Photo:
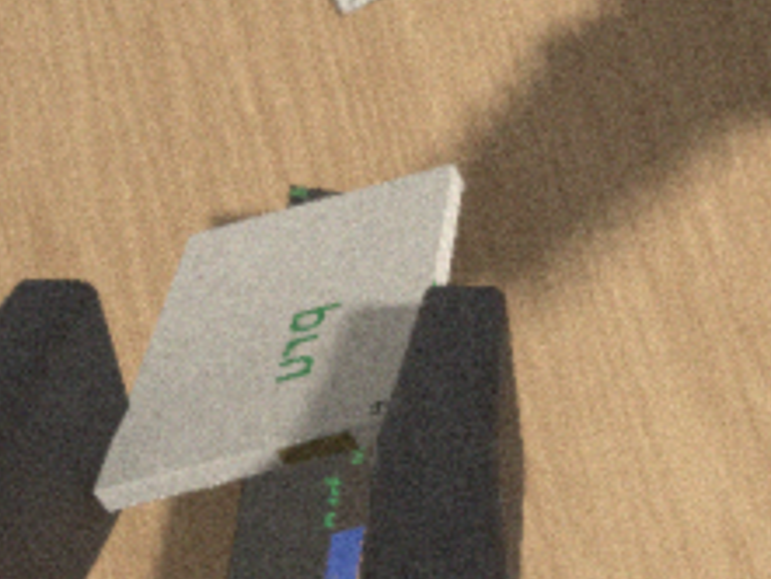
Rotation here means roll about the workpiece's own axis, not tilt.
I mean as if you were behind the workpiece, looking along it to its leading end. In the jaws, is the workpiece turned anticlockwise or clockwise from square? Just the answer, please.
Anticlockwise
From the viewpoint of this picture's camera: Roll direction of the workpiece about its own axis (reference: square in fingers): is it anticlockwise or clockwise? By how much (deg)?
Anticlockwise, 15°
